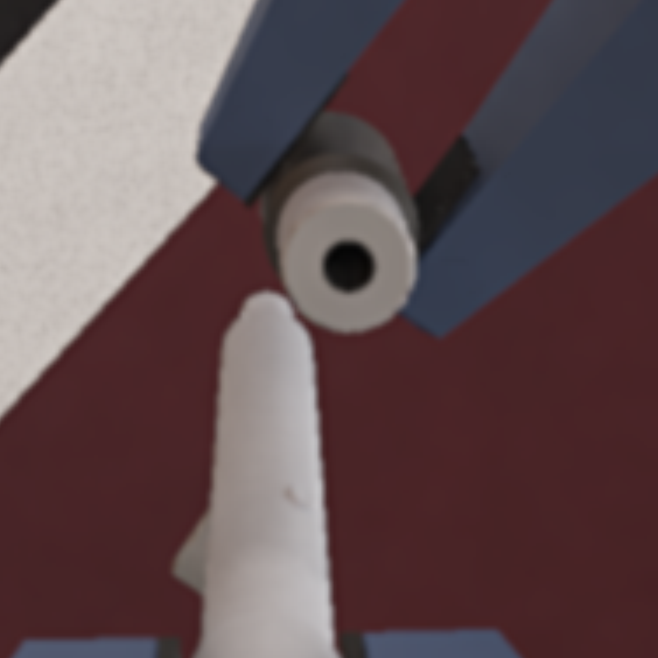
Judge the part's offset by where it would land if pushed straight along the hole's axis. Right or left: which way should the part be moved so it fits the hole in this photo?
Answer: right
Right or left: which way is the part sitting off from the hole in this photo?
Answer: left
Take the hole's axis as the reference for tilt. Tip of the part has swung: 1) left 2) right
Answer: 2
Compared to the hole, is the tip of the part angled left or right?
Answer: Right.
